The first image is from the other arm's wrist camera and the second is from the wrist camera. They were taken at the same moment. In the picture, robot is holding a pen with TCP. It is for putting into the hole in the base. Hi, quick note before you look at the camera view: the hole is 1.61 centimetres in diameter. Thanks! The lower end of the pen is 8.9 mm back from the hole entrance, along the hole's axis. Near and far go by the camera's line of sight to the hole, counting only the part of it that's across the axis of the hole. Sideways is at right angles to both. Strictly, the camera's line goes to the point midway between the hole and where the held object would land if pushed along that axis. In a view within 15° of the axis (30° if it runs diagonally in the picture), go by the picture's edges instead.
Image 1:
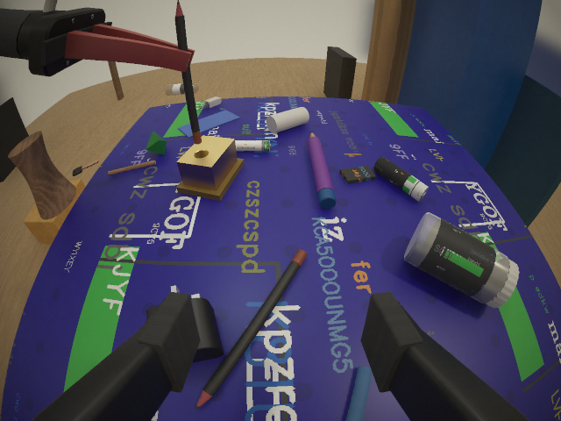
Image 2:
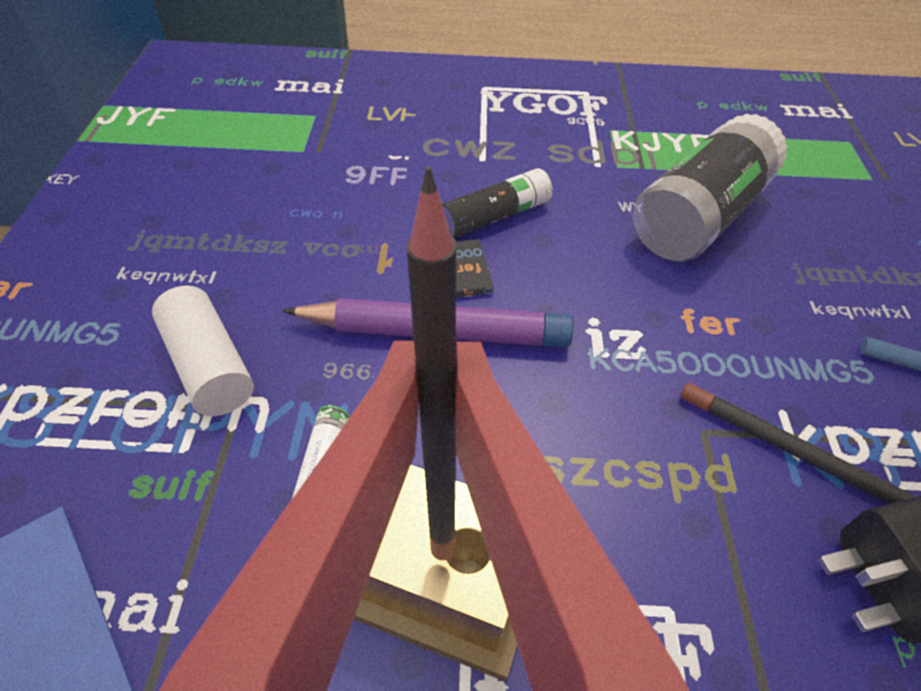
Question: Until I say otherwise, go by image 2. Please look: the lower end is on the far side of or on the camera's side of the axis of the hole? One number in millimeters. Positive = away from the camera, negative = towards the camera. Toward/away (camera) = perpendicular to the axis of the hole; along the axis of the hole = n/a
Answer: -3.9

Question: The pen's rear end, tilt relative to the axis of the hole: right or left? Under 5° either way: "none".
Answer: none

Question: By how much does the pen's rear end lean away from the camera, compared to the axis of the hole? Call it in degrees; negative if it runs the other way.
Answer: 0

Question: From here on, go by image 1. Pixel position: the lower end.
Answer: [198, 142]

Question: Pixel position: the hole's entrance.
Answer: [201, 153]

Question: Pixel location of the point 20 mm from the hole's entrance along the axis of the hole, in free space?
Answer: [197, 137]

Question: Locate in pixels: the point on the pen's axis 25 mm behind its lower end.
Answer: [194, 122]

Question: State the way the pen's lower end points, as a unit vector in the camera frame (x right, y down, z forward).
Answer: [-0.01, 0.71, 0.70]

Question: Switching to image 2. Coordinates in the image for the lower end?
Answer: [442, 549]

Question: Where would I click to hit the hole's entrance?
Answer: [467, 550]

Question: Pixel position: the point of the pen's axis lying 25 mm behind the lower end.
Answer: [441, 517]

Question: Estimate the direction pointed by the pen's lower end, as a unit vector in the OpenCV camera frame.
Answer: [-0.01, 0.63, 0.77]

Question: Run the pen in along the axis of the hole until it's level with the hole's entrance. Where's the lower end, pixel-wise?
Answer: [442, 559]

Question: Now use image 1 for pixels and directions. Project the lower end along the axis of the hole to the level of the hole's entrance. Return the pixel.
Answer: [199, 149]
